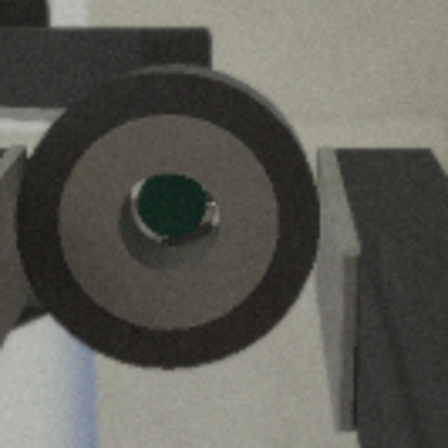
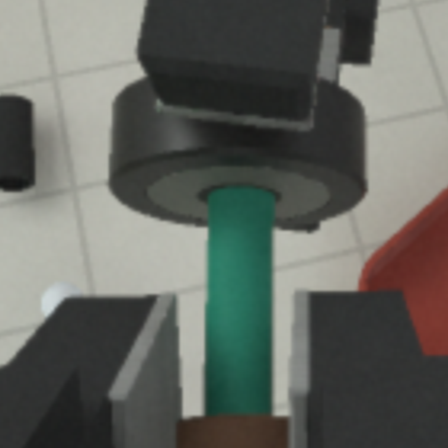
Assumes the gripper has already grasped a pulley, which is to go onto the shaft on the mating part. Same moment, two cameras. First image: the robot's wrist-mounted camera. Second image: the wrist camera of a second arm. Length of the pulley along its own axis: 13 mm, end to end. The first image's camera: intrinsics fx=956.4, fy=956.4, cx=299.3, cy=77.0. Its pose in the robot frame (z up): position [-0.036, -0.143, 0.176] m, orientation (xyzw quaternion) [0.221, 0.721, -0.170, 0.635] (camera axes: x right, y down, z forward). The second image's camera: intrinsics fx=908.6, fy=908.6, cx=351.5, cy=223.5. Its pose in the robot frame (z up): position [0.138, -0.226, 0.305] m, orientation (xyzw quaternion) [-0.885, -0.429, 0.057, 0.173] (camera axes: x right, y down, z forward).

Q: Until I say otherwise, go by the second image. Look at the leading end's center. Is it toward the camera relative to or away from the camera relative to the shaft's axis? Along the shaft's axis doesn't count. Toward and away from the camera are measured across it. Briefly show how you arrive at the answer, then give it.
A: The second image: leading end at [239, 197], shaft at [241, 197]
The first image: leading end at [176, 200], shaft at [171, 203]
Let g be the gap along the axis, d the offset away from the second image's camera, and s the offset to the right in the second image
s ≈ -0.3 mm
In the second image it looks 0.0 mm out along the axis: 0.96 g - 0.29 d = 0.0
In the first image it looks 0.6 mm across the axis (right is positive): 0.89 d + 0.46 s = 0.6
Solving: g = 0.3 mm, d = 0.8 mm
Answer: Away
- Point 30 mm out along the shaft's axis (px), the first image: [147, 263]
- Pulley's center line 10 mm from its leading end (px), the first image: [171, 217]
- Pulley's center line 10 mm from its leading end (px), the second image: [240, 135]
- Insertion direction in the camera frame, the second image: [0.02, 0.96, -0.27]
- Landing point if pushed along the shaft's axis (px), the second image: [239, 198]
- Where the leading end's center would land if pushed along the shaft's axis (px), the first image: [177, 200]
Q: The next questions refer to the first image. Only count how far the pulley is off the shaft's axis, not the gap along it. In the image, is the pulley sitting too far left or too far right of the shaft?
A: Right
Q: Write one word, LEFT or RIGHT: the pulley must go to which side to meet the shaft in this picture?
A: LEFT
